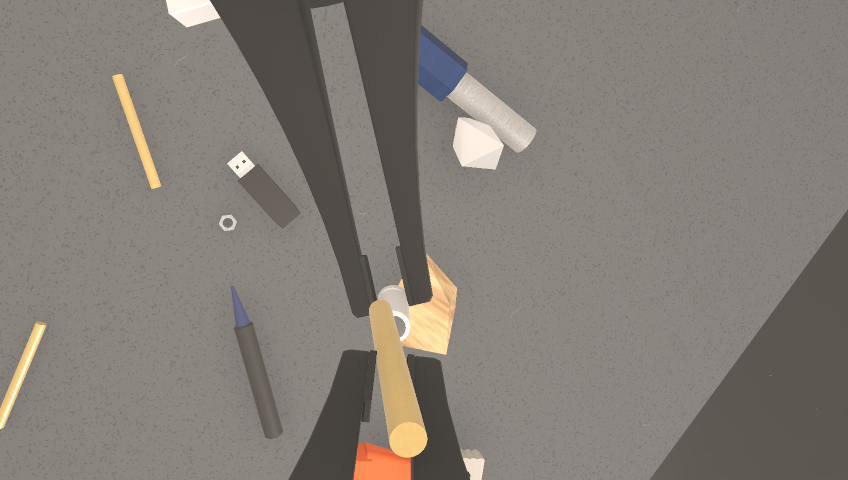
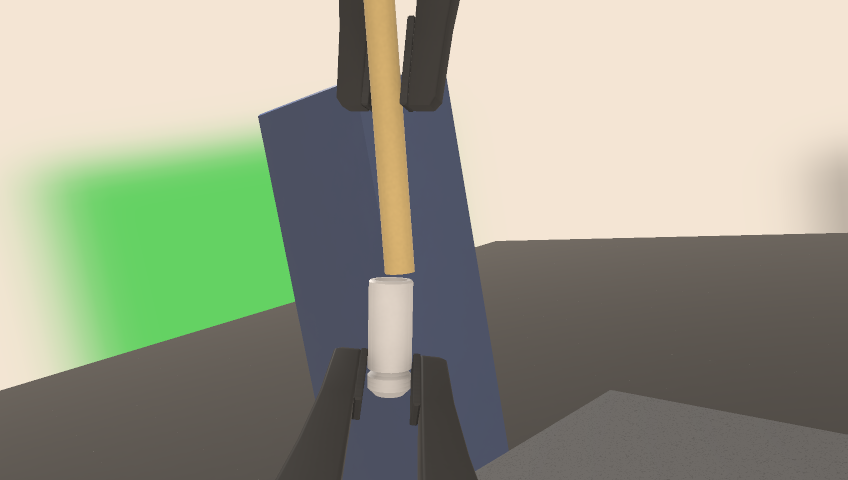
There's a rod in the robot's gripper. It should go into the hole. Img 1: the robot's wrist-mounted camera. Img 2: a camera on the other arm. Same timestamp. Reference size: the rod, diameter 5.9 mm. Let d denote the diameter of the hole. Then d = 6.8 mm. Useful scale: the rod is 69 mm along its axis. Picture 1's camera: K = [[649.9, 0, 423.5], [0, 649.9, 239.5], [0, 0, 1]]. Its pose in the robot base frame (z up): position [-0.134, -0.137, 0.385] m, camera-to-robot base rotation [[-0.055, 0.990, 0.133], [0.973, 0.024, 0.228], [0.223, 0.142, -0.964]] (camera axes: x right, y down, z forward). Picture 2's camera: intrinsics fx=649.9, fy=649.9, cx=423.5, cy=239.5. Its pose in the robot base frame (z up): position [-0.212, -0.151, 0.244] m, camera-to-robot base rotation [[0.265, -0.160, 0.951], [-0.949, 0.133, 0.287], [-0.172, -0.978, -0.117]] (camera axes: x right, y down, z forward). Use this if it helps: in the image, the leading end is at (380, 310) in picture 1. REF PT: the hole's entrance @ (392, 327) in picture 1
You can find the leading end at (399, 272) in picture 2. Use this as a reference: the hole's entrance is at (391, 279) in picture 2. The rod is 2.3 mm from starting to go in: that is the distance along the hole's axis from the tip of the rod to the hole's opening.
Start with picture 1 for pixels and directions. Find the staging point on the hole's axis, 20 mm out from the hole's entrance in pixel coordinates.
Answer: (393, 359)
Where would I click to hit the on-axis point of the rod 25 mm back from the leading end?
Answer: (387, 343)
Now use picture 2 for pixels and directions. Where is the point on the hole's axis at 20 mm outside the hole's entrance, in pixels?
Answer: (392, 182)
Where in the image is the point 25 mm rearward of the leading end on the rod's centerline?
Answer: (390, 144)
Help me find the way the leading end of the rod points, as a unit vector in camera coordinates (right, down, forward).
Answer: [0.07, 0.99, 0.10]
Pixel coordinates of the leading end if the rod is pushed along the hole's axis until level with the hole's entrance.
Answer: (399, 283)
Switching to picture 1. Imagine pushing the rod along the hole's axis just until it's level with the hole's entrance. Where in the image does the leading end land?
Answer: (380, 307)
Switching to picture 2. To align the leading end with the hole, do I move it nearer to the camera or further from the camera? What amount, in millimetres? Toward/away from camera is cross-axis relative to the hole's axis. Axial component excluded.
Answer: 6.2 mm further
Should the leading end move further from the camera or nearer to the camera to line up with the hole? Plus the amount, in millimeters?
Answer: 6.2 mm further
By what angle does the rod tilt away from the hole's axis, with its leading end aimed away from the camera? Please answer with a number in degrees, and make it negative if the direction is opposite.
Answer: +2
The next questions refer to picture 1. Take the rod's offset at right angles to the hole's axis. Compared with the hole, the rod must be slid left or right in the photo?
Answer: Right
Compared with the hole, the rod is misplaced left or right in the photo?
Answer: Left
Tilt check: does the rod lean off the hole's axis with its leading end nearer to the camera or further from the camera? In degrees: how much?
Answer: 3° further
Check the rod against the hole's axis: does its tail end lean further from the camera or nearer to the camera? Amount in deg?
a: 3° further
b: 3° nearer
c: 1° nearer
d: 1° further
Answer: b
